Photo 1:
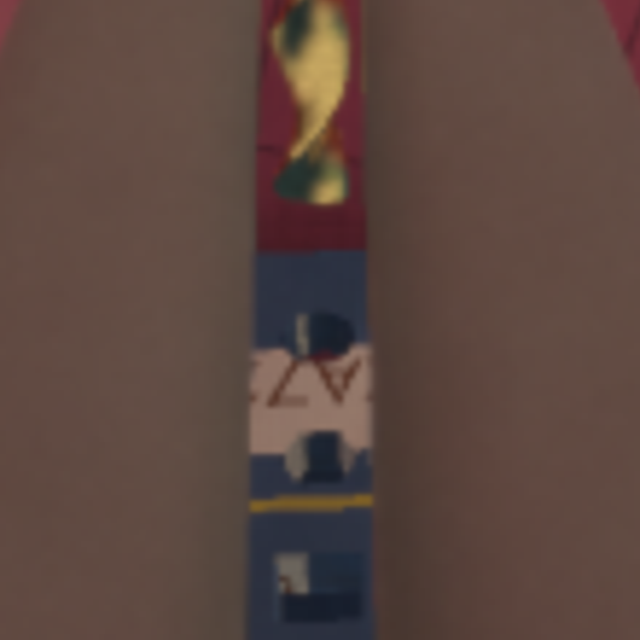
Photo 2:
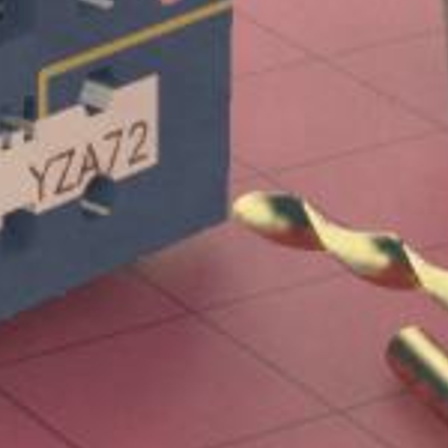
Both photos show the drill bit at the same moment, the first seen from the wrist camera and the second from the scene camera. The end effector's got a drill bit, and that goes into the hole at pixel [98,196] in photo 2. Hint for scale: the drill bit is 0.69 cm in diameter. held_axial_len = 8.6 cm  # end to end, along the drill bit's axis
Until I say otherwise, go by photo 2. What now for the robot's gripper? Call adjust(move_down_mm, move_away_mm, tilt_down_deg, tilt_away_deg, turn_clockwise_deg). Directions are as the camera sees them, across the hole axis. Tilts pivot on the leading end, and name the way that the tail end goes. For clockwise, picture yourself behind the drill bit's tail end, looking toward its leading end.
adjust(6.3, 4.8, -1, 3, 0)
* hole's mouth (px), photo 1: (318, 338)
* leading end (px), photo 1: (310, 190)
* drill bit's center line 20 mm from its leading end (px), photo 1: (310, 21)
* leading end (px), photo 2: (250, 204)
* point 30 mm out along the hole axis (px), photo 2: (263, 260)
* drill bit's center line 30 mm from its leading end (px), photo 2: (420, 274)
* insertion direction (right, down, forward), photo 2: [-0.74, -0.34, 0.58]
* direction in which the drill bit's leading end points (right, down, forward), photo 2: [-0.69, -0.35, 0.63]
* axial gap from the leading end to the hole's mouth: 28 mm
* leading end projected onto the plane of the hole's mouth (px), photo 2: (93, 145)
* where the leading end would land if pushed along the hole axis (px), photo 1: (328, 397)
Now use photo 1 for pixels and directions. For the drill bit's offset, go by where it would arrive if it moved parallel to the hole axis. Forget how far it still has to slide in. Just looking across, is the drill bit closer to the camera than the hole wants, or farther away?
closer
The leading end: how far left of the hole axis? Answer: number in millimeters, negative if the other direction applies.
0
